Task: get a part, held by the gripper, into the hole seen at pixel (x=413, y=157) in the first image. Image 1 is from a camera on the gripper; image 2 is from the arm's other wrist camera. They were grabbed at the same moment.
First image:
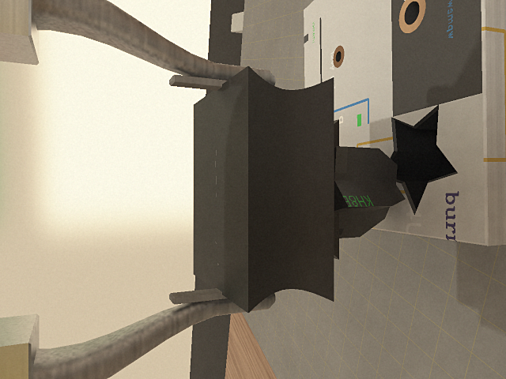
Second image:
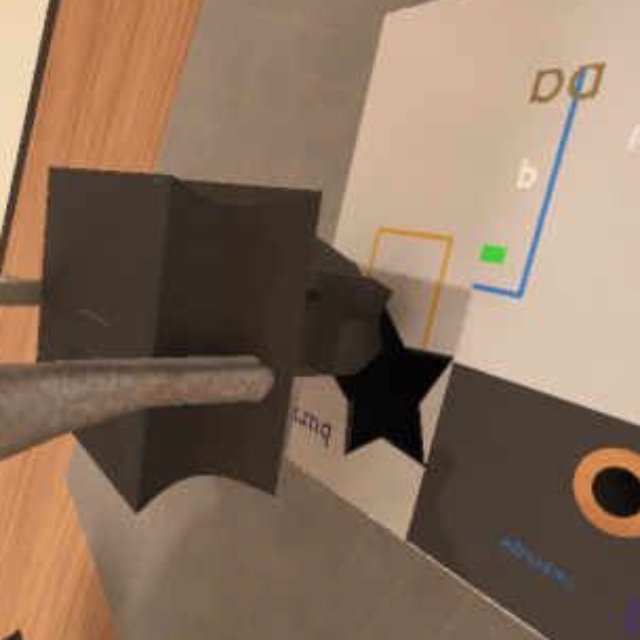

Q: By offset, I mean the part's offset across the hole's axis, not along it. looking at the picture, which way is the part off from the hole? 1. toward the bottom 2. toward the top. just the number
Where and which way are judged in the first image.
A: 1
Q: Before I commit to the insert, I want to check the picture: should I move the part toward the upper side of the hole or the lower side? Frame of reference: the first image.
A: Move it toward the upper side in the picture.
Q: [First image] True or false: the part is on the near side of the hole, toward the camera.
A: False
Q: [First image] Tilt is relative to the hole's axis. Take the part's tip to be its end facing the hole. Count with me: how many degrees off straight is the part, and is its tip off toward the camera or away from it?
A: 4.7 degrees, away from the camera.
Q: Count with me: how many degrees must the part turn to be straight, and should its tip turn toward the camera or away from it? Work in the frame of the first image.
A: 4.7 degrees, toward the camera.
